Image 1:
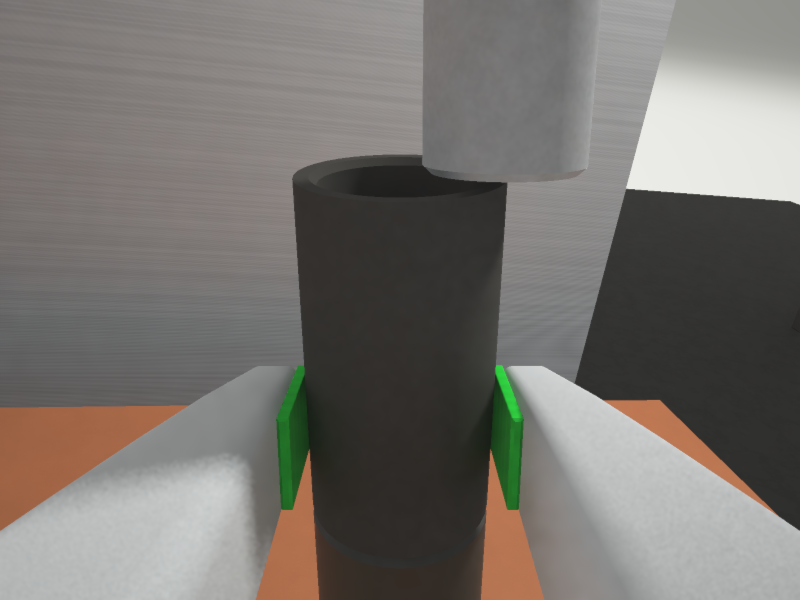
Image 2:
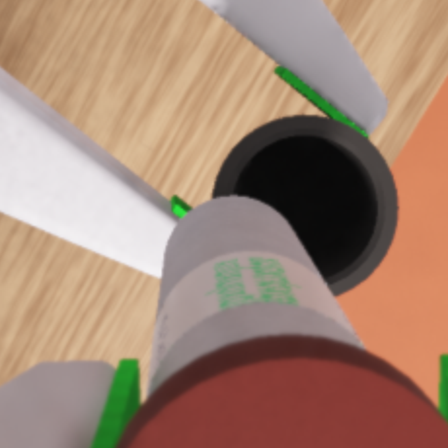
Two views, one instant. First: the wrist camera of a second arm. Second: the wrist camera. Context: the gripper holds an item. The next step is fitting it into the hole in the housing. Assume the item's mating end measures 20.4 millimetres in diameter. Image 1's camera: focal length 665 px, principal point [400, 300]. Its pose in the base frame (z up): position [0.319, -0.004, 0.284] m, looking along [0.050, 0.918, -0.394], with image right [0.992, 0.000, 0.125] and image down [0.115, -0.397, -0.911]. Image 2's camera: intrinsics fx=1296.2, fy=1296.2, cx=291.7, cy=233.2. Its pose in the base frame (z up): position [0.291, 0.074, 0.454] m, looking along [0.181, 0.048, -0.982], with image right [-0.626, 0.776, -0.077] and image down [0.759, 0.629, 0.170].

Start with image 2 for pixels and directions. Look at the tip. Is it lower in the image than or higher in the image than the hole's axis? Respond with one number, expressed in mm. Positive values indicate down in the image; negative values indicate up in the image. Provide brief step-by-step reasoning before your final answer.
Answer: Tip at [232, 264], hole at [304, 208]
Gap along the axis ≈ 1.0 mm
Pushed straight in, it lands at [232, 263]
Its miss has a component of 54.4 px down in the image
Scale that way ≈ 6.72 px/mm
Offset = 54.4 / 6.72 = 8.1 mm
=> +8.1

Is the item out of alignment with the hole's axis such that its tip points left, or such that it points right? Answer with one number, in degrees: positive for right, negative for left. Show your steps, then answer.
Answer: Tip at [232, 264]
50 mm back along its center line: [247, 335]
If it were straight, that would be at [213, 310]
The difference has a component of 33.8 px right
At about 9.14 px/mm, that's 33.8 / 9.14 = 3.7 mm
Its rear end leans asin(3.7 / 50) = 4° that way, so its tip points left
=> -4
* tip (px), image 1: [503, 172]
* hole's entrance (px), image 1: [399, 174]
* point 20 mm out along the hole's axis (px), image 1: [399, 7]
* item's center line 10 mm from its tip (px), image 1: [507, 89]
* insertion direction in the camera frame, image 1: [0.00, 0.92, 0.39]
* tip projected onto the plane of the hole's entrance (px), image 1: [502, 180]

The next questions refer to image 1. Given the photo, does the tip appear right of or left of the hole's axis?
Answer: right

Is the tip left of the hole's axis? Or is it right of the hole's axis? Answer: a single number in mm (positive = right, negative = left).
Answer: +13.2

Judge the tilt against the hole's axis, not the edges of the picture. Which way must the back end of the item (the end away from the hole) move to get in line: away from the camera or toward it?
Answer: Toward it
